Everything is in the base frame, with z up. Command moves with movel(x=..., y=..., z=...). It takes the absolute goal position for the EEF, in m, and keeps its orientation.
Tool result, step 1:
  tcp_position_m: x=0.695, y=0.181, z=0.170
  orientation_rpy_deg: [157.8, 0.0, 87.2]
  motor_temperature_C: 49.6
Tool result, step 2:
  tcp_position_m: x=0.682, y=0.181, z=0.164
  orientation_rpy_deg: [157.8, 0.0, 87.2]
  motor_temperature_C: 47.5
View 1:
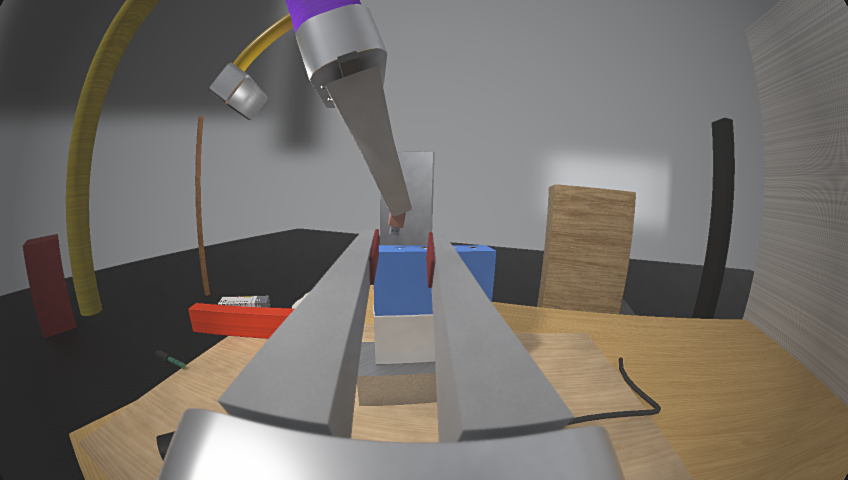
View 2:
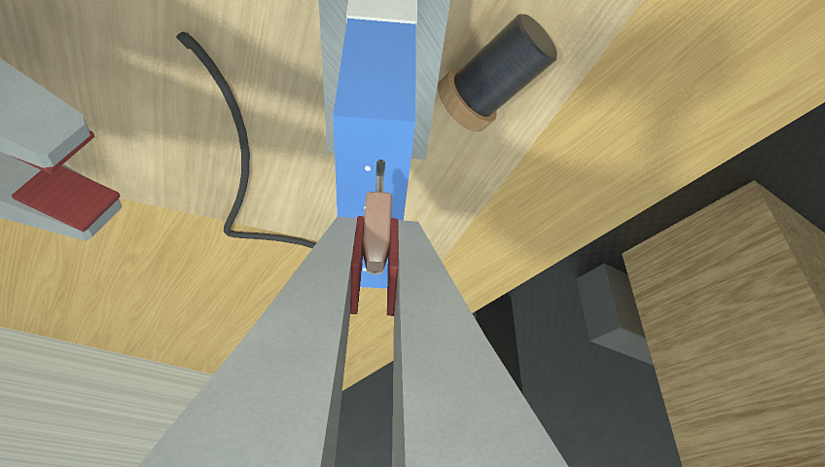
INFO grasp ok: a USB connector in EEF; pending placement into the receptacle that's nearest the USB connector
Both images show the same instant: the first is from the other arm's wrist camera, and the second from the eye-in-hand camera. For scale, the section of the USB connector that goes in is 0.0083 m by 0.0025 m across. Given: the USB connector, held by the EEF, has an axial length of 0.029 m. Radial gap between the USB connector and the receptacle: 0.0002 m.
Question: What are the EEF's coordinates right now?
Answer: x=0.682, y=0.181, z=0.164
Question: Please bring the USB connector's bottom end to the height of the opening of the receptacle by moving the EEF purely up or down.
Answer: movel(x=0.682, y=0.181, z=0.153)
